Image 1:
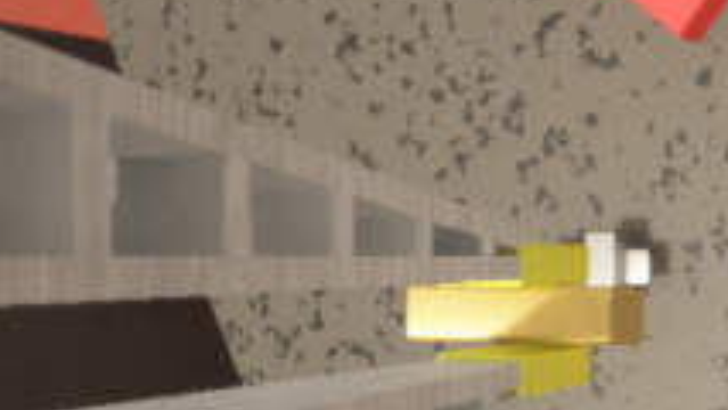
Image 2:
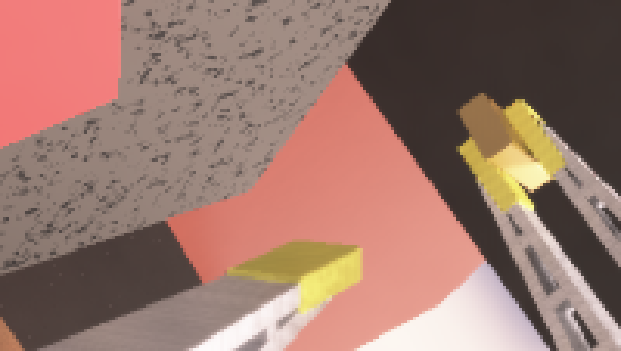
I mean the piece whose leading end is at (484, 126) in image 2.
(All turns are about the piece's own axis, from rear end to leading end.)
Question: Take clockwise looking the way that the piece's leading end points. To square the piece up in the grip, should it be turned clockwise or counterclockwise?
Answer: clockwise
